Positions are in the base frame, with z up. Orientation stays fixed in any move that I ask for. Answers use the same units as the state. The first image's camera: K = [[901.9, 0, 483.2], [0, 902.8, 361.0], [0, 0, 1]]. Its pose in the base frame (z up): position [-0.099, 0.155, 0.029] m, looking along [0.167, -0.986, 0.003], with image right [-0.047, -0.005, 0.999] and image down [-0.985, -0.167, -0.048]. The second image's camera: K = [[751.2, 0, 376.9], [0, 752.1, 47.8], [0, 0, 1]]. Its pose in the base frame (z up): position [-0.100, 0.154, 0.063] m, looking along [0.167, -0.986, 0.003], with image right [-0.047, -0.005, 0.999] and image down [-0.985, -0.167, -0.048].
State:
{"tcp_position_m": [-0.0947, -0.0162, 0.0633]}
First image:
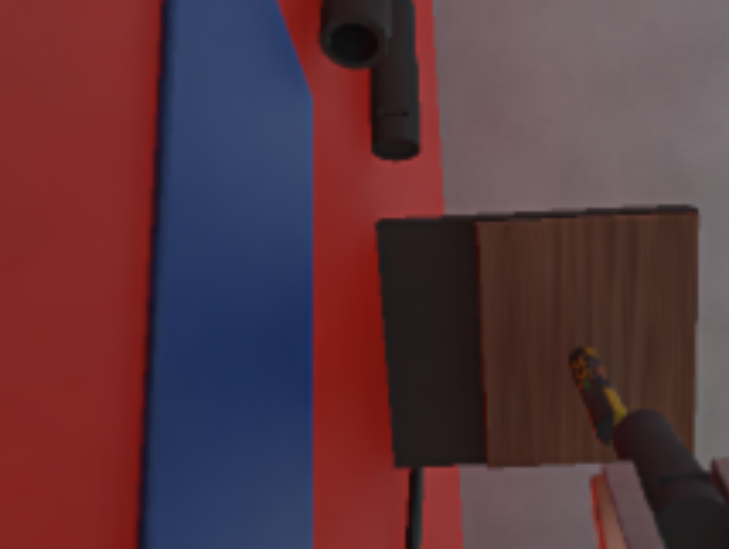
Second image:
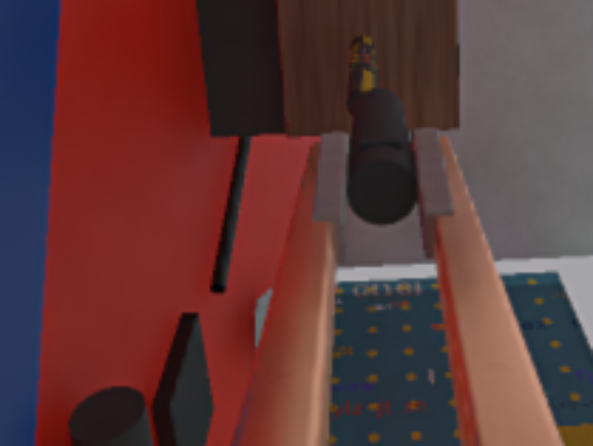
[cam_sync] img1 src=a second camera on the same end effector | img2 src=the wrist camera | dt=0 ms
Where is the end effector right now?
[-0.0947, -0.0162, 0.0633]
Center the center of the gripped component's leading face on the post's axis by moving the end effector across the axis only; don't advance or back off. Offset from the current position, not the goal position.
[-0.0017, -0.0008, -0.0044]
